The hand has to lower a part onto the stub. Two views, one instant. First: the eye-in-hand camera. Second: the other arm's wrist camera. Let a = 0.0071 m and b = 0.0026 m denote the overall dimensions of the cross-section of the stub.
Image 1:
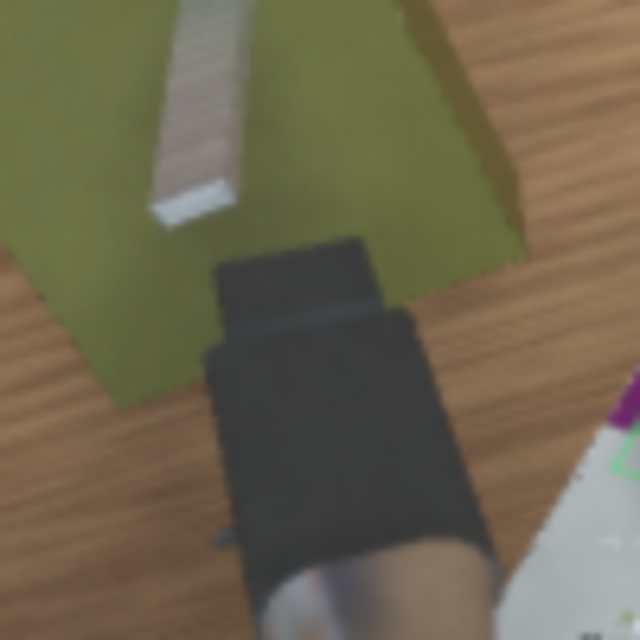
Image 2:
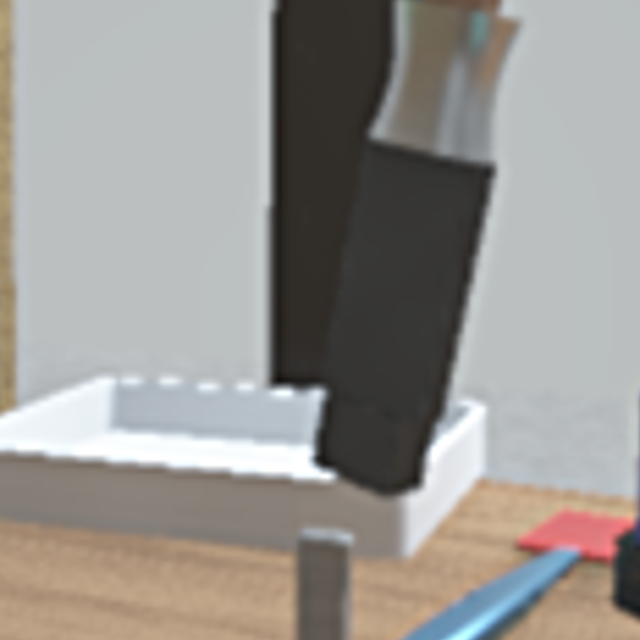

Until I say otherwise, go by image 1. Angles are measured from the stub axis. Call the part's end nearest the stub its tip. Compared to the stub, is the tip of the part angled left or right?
Left.
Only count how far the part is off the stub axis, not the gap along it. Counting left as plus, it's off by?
-9 mm
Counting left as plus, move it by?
9 mm
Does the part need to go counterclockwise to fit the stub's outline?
Yes
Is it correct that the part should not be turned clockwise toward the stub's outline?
Yes
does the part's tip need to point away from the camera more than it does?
no
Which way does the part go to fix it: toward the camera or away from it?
Toward the camera, 1 mm.
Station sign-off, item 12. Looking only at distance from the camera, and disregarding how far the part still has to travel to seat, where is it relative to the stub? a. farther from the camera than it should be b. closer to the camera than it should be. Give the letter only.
a
